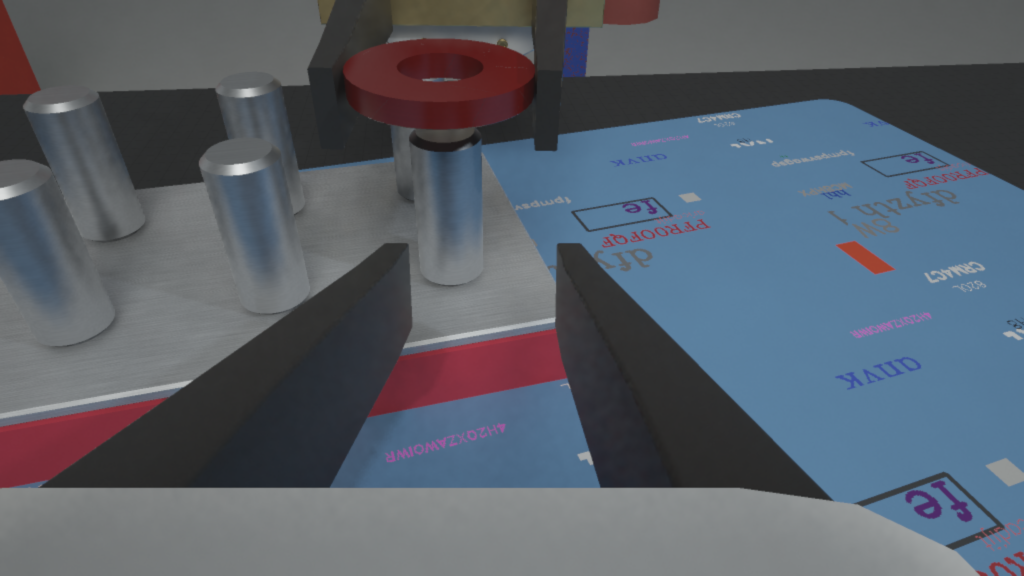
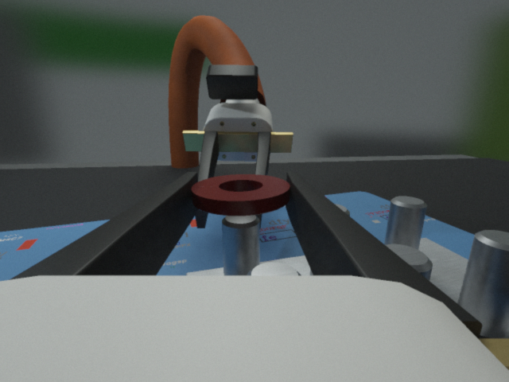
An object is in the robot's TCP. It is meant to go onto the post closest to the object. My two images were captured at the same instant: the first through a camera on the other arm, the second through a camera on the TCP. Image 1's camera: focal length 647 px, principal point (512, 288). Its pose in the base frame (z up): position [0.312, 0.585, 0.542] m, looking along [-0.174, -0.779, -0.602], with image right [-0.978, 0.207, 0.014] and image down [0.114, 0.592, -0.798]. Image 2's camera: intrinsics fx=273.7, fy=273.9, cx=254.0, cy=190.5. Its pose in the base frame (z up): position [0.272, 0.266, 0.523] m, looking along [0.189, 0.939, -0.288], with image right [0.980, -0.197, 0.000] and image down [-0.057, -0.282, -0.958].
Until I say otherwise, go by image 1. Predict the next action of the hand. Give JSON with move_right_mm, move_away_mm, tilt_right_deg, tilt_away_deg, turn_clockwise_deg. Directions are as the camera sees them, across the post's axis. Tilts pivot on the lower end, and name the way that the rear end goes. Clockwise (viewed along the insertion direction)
{"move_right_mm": 0.5, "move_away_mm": -0.1, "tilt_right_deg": -1, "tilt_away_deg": 0, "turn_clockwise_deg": 0}
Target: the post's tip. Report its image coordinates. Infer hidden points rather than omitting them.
(445, 130)
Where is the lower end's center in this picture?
(441, 92)
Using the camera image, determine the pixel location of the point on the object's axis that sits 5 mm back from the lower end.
(440, 75)
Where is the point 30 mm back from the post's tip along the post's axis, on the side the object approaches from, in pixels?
(439, 23)
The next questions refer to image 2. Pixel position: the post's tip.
(240, 217)
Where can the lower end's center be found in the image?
(241, 198)
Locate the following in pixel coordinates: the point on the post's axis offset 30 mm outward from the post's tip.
(239, 164)
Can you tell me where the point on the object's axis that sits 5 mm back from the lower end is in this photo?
(241, 189)
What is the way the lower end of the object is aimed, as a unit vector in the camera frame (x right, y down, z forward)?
[0.02, 0.96, 0.29]
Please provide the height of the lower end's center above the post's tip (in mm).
11.2 mm
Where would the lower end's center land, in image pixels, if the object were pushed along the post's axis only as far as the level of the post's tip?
(241, 217)
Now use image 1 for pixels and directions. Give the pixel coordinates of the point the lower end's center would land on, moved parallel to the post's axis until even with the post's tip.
(443, 130)
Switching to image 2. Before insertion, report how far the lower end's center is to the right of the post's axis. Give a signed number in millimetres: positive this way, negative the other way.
0.5
